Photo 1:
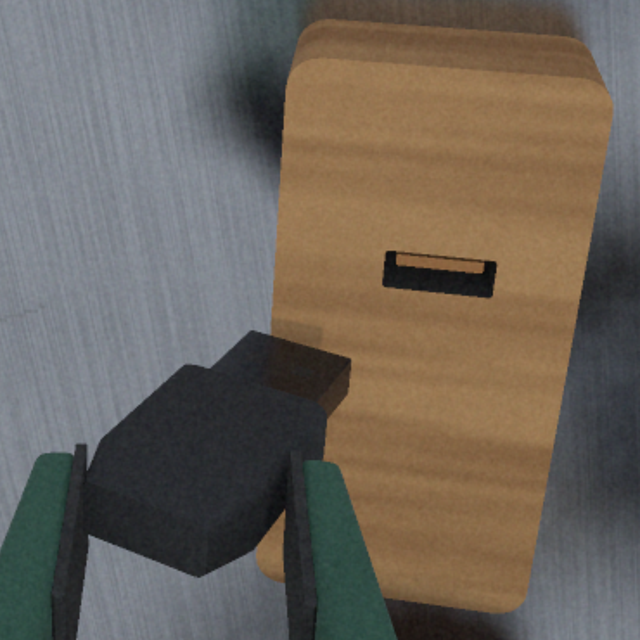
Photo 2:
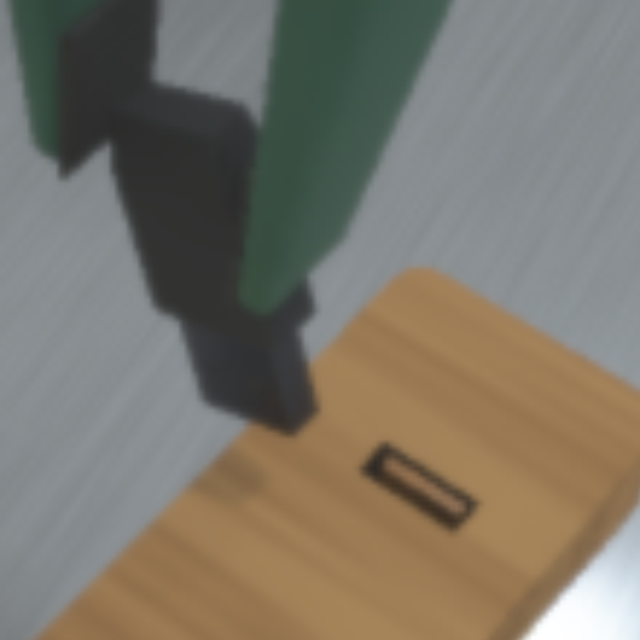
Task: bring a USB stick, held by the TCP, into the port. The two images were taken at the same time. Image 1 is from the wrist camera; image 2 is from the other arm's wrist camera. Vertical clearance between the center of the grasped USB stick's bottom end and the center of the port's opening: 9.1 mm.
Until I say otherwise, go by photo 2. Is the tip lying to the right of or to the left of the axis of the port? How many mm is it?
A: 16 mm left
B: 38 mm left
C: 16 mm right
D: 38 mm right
A
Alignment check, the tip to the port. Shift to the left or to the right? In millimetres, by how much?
right, 16 mm
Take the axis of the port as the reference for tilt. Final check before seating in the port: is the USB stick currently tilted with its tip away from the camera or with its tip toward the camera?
It is tilted with its tip 14° toward the camera.
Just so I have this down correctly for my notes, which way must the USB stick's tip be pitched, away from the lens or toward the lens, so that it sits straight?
Away
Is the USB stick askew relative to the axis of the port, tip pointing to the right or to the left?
right
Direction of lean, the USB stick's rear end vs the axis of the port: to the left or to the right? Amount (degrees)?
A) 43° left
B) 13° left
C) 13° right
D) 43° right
B
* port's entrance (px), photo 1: (438, 274)
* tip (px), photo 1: (299, 361)
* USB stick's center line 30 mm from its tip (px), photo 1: (165, 503)
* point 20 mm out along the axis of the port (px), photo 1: (444, 374)
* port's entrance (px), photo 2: (418, 486)
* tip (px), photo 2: (260, 408)
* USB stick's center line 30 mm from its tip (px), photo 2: (189, 148)
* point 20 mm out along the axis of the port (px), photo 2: (433, 367)
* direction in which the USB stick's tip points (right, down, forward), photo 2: [0.22, 0.74, 0.64]
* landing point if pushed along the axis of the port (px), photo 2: (261, 460)
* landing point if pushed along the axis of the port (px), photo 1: (305, 318)
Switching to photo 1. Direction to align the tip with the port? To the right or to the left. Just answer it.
right
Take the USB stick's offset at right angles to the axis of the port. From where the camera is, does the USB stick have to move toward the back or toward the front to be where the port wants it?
front
